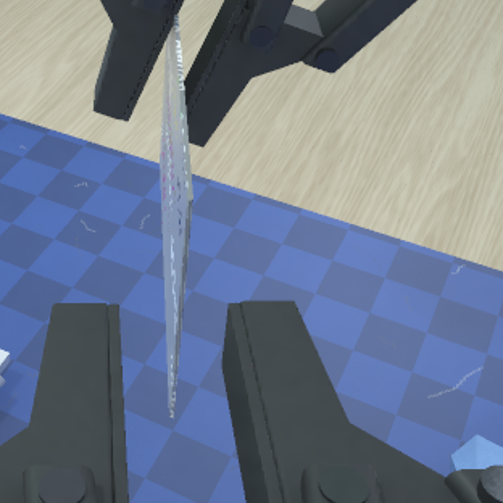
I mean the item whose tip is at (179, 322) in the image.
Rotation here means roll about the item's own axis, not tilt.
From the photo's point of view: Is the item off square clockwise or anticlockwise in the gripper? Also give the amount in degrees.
anticlockwise, 20°

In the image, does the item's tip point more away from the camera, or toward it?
toward

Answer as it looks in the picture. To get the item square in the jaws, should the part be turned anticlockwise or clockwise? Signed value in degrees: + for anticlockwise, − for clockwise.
-20

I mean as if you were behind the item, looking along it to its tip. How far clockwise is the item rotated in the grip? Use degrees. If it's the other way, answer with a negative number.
20

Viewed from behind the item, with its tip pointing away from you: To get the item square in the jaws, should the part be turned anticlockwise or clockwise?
anticlockwise
